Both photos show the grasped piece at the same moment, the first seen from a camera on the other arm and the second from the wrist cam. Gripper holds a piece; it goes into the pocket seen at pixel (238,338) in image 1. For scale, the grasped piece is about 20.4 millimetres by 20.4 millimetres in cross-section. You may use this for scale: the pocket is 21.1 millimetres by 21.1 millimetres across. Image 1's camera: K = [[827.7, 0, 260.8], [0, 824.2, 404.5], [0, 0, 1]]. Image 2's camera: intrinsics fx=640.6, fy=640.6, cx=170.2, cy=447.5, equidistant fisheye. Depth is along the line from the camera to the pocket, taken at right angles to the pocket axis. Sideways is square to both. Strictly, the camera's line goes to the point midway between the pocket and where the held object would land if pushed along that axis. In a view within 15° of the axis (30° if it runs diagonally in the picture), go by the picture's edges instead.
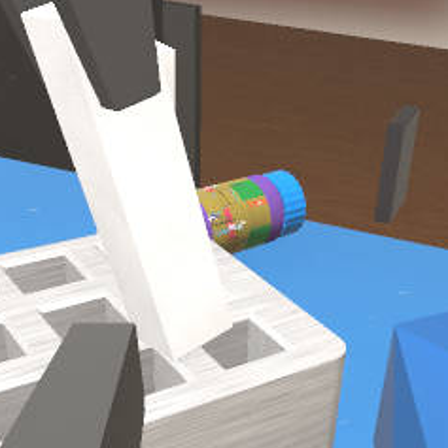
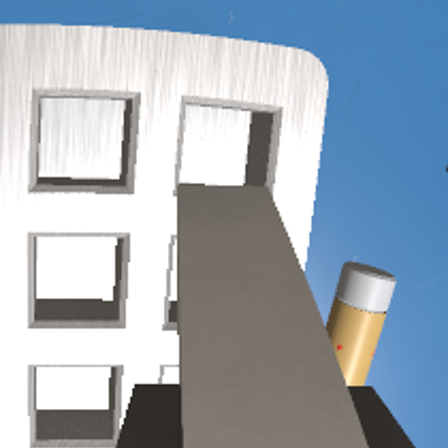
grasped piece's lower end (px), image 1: [184, 334]
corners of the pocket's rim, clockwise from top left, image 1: [190, 331], [249, 314], [287, 346], [226, 365]
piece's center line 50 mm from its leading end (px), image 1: [131, 167]
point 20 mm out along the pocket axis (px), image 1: [241, 279]
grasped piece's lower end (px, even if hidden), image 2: [221, 226]
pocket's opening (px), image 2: [228, 150]
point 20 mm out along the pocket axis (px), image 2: [252, 156]
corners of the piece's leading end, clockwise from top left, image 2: [178, 186], [265, 187], [260, 264], [178, 263]
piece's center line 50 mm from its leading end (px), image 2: [241, 339]
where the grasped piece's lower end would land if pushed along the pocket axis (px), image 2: [215, 221]
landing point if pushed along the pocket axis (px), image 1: [184, 351]
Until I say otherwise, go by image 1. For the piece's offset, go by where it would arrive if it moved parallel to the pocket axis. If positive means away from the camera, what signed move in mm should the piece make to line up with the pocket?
+7.8 mm
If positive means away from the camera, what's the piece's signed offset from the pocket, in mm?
-7.8 mm
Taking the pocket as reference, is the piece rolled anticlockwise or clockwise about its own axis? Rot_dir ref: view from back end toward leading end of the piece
anticlockwise
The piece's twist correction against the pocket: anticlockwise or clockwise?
The twist correction is clockwise.
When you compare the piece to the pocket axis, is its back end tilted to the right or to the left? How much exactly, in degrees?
left, 14.8 degrees
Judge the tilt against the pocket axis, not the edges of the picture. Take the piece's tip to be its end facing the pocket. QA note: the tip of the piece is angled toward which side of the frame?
Right
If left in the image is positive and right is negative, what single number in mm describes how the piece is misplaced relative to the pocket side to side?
+15.8 mm
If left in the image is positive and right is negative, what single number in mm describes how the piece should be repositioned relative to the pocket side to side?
-15.8 mm
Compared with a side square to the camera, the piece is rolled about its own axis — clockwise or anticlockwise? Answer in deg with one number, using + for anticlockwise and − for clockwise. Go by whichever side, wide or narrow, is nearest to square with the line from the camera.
25.6
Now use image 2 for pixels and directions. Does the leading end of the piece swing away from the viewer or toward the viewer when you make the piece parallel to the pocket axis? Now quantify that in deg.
toward, 3.1 degrees
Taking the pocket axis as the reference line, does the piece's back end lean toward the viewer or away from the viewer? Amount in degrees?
toward, 3.1 degrees
